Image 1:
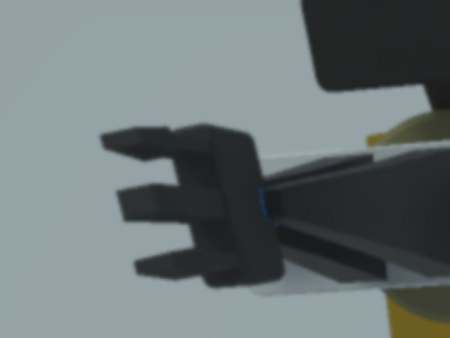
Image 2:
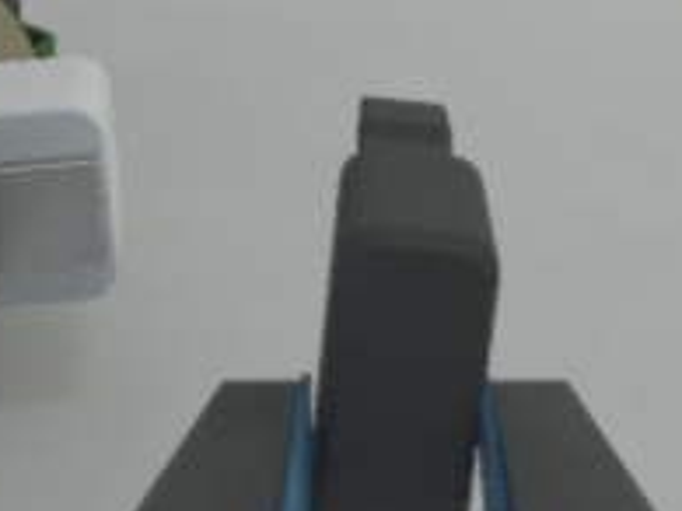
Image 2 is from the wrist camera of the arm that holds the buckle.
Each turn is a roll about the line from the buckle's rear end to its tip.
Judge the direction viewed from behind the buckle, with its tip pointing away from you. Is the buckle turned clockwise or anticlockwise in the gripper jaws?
Clockwise
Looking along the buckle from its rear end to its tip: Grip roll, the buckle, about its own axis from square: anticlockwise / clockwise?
Clockwise
